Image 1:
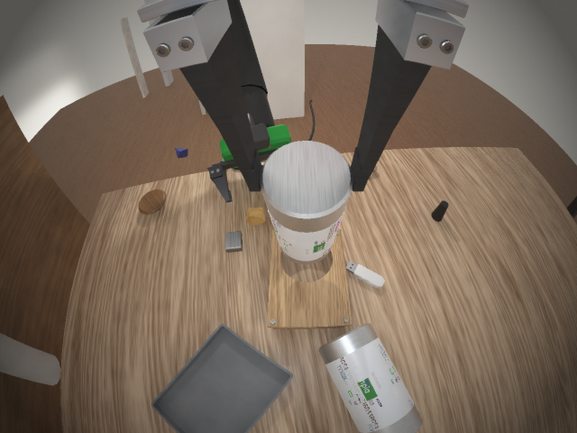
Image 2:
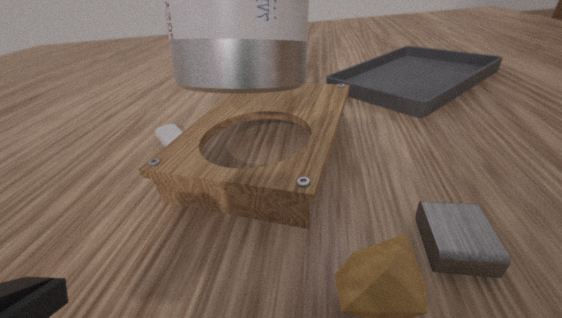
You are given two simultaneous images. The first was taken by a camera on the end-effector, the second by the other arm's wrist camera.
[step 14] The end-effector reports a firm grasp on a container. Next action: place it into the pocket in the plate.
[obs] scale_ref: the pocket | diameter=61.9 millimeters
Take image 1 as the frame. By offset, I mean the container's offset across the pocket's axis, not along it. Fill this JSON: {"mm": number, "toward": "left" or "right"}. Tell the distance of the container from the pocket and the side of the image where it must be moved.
{"mm": 2.3, "toward": "right"}

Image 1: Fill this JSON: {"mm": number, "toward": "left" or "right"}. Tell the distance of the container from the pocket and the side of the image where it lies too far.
{"mm": 2.3, "toward": "left"}

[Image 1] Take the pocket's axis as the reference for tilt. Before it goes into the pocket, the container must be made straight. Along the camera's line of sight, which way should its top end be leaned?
Away from the camera

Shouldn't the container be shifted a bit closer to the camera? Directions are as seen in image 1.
Yes

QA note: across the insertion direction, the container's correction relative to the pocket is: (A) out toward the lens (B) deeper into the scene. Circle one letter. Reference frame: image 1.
A
